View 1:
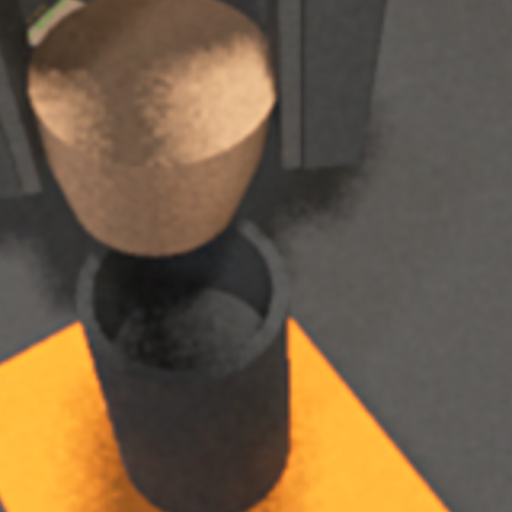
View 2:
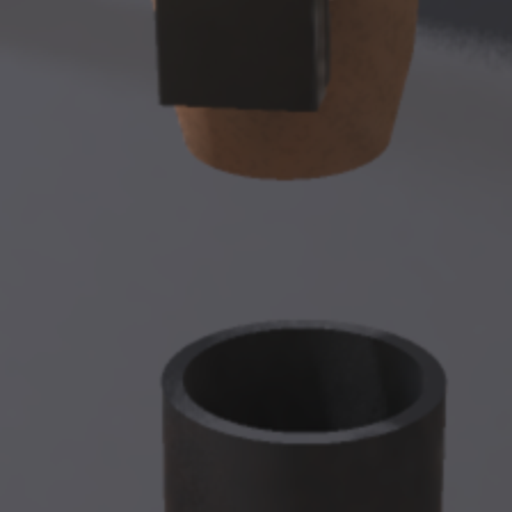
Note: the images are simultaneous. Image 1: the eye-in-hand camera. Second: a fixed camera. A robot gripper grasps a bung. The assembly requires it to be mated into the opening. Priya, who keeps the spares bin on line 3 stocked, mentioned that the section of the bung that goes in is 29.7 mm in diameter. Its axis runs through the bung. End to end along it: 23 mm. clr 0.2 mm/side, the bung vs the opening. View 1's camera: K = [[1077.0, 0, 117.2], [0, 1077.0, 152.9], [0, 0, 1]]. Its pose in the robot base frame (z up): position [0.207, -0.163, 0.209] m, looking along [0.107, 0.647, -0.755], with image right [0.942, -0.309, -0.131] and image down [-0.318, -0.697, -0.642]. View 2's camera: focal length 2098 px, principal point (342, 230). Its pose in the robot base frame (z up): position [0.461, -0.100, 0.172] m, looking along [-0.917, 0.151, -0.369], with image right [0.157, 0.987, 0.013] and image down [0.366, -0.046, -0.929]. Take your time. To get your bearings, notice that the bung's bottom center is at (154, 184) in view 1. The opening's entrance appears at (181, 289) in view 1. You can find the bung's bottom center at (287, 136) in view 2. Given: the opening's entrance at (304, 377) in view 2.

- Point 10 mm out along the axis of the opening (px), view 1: (175, 254)
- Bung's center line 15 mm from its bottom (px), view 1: (153, 113)
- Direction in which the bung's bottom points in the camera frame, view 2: [0.00, 0.89, 0.45]
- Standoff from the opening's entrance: 31 mm
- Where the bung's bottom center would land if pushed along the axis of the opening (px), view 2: (286, 372)
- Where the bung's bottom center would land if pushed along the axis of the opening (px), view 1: (174, 302)

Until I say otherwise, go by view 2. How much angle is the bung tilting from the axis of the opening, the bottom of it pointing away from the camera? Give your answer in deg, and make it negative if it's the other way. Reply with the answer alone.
5

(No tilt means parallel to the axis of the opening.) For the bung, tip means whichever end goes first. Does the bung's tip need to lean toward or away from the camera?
It needs to lean toward the camera.

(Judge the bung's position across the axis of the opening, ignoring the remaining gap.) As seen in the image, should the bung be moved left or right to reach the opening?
Right

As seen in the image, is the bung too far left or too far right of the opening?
Too far left

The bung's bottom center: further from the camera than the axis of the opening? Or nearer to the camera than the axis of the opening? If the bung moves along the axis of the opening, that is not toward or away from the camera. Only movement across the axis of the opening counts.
Further

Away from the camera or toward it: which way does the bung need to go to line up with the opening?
toward

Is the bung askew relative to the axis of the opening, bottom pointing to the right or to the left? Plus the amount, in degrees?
1° right

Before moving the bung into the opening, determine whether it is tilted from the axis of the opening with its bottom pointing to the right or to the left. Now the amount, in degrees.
1° right

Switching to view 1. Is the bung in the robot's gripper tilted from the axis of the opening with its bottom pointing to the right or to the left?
Left

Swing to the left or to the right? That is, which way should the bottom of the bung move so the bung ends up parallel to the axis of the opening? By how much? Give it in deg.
5° right
